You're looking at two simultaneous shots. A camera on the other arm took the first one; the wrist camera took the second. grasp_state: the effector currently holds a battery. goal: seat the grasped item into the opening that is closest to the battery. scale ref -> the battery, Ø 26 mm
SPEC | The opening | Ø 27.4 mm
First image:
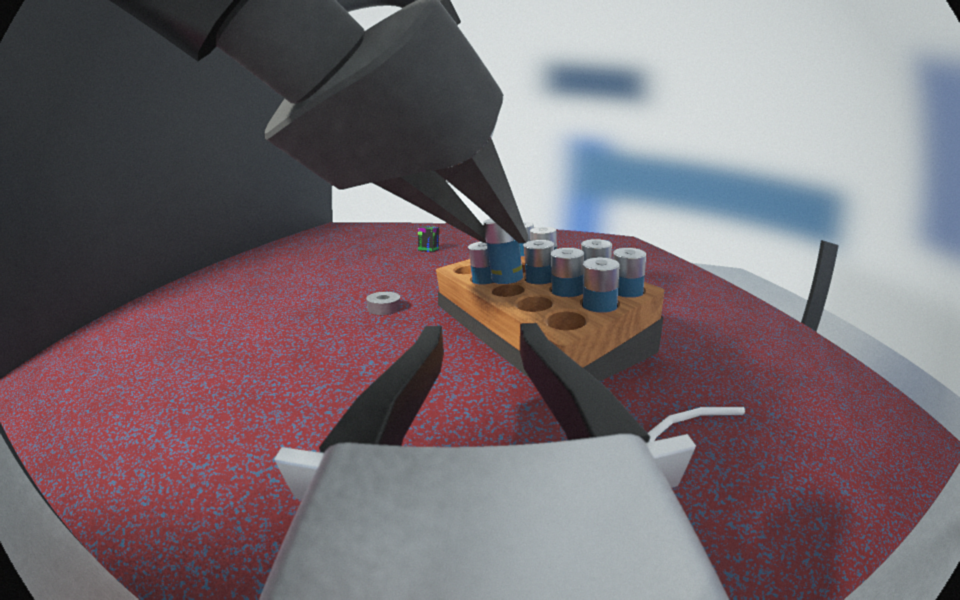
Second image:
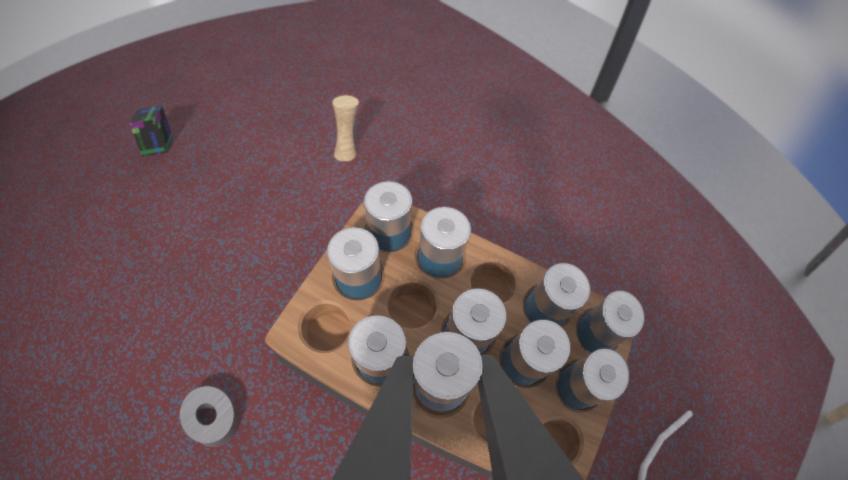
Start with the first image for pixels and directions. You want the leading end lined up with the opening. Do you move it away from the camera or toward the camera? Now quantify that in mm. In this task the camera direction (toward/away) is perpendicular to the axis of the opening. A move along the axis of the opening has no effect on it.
Toward, 0.4 mm
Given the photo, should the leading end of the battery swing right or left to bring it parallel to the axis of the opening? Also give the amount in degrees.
Left, 2.8°
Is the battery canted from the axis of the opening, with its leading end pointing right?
Yes
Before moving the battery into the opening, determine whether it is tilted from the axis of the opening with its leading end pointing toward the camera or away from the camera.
Toward
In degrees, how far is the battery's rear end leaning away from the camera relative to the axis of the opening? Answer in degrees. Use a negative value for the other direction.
+1.6
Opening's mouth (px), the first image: [508, 288]
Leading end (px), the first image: [507, 278]
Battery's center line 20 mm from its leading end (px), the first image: [504, 255]
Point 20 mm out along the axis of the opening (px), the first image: [506, 266]
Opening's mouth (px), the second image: [439, 389]
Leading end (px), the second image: [441, 385]
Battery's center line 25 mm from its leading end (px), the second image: [444, 376]
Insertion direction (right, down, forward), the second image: [-0.06, 0.50, 0.86]
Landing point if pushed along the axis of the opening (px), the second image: [440, 388]
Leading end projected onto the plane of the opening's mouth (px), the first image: [508, 288]
